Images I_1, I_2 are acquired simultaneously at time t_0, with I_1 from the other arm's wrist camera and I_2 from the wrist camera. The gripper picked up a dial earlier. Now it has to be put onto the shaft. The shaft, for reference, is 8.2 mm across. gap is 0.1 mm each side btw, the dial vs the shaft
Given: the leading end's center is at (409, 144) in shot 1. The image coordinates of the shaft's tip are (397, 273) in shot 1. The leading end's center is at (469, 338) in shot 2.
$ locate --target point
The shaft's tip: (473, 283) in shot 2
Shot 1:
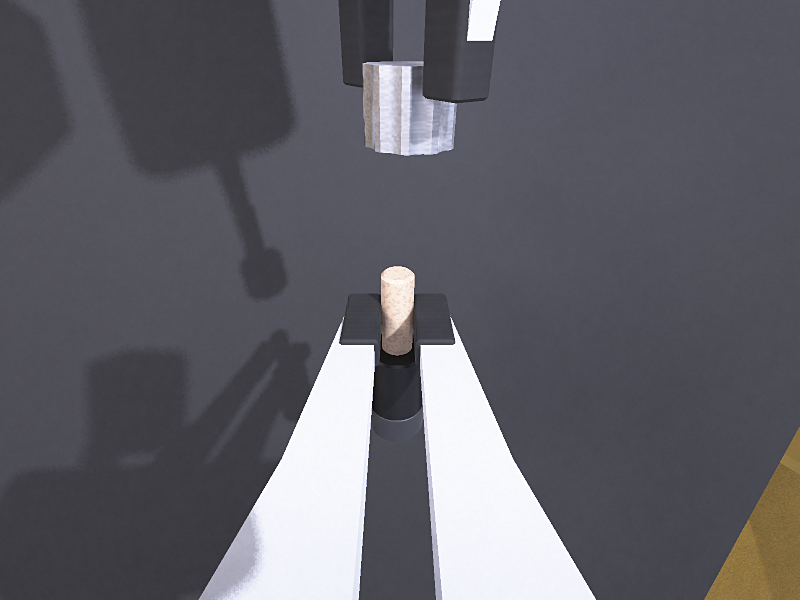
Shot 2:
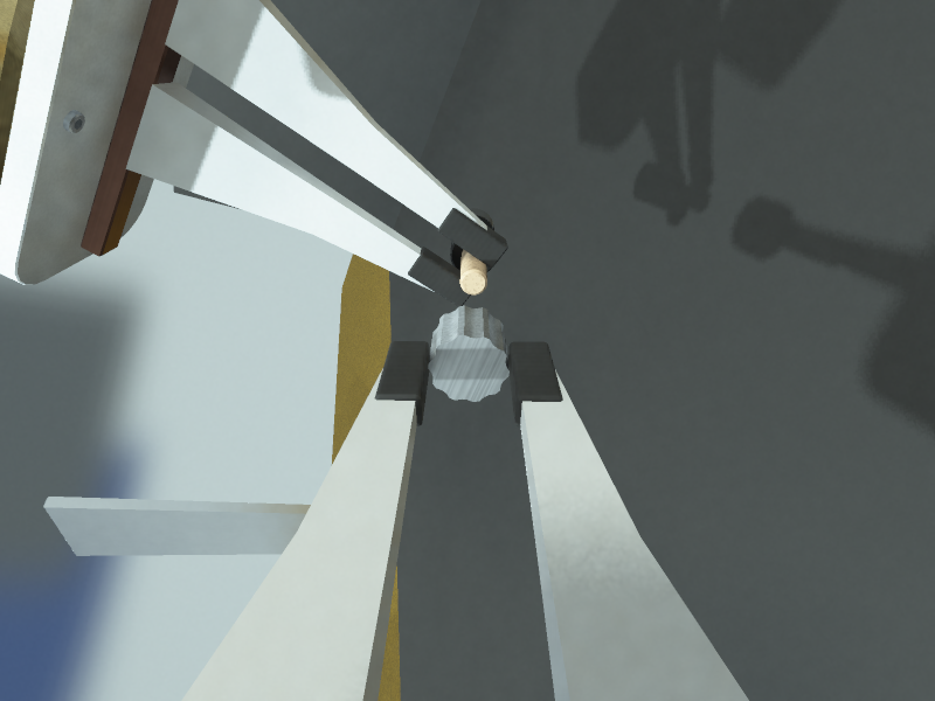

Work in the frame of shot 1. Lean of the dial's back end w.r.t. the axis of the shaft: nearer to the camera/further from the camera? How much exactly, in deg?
0 degrees
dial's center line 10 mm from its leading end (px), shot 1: (410, 87)
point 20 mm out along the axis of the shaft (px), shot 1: (398, 190)
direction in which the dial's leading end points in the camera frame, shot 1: [-0.01, 0.83, 0.55]
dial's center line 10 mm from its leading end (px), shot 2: (469, 360)
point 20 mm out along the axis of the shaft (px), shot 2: (474, 314)
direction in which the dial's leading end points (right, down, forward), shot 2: [0.01, -0.53, 0.85]
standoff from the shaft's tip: 29.4 mm
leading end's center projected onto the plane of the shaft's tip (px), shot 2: (469, 288)
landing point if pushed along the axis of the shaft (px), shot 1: (406, 273)

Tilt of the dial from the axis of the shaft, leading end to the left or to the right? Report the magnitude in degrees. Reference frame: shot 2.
0 degrees

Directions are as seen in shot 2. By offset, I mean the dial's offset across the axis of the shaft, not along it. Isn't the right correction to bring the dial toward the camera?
Yes

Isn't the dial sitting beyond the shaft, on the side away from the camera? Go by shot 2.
Yes
